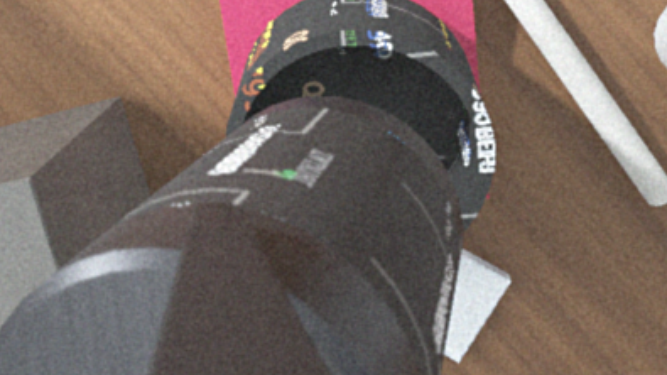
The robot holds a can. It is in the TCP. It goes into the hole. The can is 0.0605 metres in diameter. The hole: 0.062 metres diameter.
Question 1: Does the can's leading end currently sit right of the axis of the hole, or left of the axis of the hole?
Left

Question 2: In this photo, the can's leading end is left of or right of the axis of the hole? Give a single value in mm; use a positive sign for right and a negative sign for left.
-6

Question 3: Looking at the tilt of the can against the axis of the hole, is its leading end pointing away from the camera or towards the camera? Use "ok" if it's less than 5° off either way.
Away

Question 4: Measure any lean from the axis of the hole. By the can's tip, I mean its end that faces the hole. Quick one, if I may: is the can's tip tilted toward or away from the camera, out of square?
Away

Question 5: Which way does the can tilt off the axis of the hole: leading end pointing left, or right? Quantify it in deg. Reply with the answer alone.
10° right

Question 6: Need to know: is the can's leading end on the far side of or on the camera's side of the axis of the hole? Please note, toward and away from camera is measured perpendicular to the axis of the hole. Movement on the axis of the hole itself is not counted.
Far side

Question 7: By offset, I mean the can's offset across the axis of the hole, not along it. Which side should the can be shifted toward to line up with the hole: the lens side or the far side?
the lens side

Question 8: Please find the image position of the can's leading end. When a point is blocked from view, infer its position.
x=329, y=221

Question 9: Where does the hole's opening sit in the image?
x=356, y=157

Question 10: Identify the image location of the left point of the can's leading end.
x=215, y=210

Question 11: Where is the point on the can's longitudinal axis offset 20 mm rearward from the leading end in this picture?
x=312, y=249

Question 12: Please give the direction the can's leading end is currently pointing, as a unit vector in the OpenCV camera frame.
[0.33, -0.11, 0.94]

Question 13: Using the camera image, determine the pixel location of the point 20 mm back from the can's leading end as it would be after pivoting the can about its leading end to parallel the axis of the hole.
x=328, y=266

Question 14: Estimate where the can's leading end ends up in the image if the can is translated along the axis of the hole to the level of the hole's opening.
x=332, y=164

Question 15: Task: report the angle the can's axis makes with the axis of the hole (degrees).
14
